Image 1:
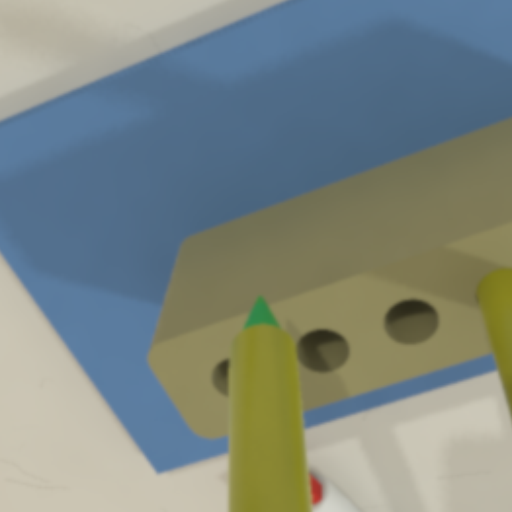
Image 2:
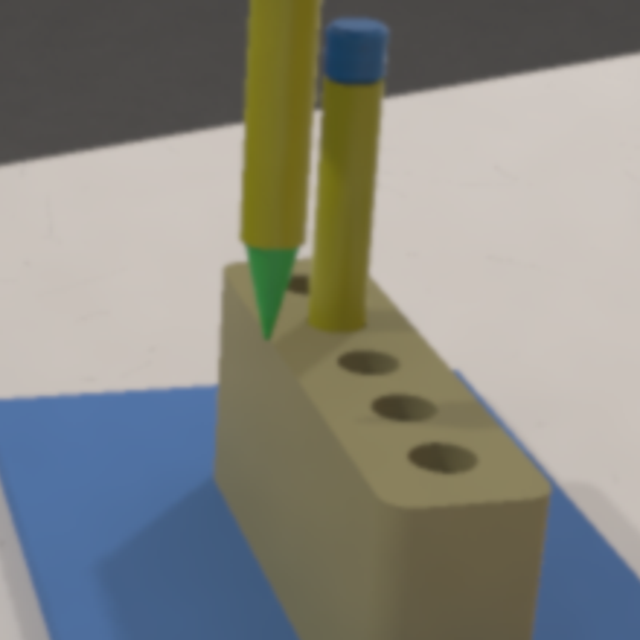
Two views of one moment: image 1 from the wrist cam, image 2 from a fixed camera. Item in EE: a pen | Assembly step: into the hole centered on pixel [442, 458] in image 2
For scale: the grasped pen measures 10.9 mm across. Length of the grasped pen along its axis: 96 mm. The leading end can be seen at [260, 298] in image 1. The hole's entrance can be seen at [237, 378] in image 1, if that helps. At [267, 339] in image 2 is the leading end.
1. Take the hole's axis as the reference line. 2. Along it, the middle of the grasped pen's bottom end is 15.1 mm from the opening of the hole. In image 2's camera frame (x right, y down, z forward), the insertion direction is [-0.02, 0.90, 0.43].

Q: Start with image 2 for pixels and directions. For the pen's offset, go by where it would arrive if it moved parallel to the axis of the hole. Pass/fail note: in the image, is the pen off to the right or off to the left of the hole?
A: Off to the left

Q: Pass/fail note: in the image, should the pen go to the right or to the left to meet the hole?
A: To the right

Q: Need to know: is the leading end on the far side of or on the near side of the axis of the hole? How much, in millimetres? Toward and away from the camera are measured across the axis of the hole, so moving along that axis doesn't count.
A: 8.6 mm to the far side

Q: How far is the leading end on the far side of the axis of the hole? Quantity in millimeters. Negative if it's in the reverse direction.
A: 8.6

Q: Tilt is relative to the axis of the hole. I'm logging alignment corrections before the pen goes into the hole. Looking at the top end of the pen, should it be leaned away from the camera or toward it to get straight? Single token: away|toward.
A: toward

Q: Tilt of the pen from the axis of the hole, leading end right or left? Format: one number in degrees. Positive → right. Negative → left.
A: 0
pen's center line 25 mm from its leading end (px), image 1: [264, 382]
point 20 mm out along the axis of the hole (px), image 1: [228, 441]
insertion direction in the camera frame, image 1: [0.00, -0.55, 0.83]
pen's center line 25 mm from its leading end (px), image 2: [275, 190]
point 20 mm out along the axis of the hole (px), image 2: [454, 344]
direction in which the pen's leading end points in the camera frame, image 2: [-0.02, 0.94, 0.35]
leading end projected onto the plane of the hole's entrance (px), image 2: [262, 422]
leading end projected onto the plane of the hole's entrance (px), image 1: [265, 256]

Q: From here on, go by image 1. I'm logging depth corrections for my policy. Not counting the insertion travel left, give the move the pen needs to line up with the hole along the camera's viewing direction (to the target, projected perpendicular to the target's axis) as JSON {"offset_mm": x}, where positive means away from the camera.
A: {"offset_mm": 31.0}
